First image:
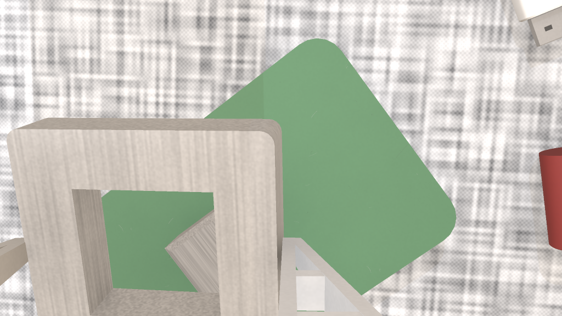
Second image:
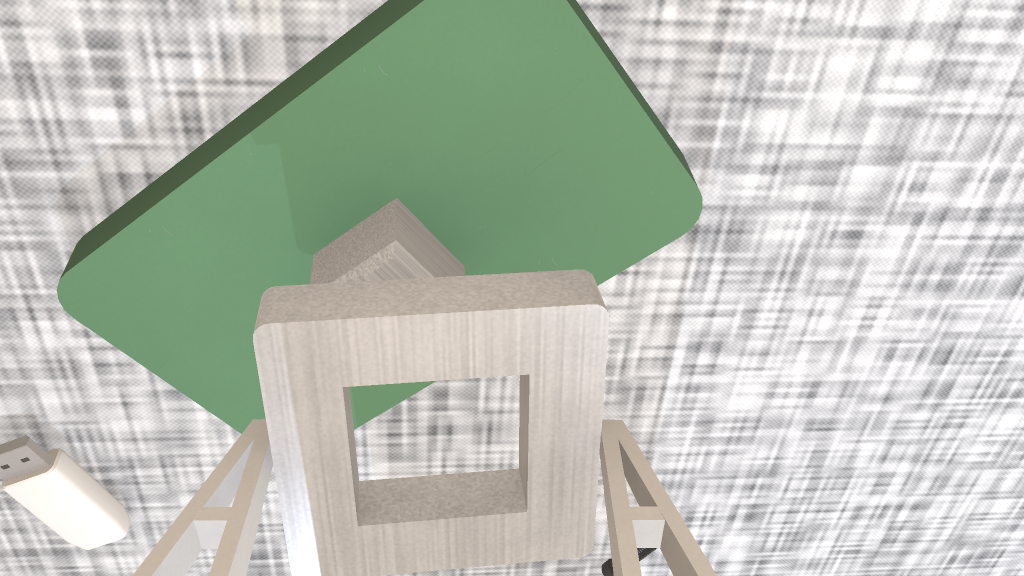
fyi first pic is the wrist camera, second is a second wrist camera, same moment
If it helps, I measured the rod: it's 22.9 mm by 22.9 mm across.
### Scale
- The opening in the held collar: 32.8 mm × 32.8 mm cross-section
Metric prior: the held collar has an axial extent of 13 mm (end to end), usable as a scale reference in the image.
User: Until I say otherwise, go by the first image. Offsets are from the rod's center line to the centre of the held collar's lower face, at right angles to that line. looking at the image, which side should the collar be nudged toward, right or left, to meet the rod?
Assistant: right
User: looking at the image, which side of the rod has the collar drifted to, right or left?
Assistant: left
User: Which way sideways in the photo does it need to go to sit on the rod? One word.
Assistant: right
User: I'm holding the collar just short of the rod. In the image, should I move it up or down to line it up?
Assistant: down
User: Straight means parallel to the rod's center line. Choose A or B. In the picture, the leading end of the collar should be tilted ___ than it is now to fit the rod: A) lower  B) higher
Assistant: A
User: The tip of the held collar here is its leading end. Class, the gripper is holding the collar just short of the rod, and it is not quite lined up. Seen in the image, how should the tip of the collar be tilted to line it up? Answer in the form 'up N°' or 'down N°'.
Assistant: down 9°
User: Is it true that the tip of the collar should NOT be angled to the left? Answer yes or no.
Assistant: no
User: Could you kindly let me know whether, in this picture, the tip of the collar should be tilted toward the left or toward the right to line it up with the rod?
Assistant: The tip should be tilted toward the left.
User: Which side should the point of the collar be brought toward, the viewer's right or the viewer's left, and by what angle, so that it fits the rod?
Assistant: The viewer's left, 2°
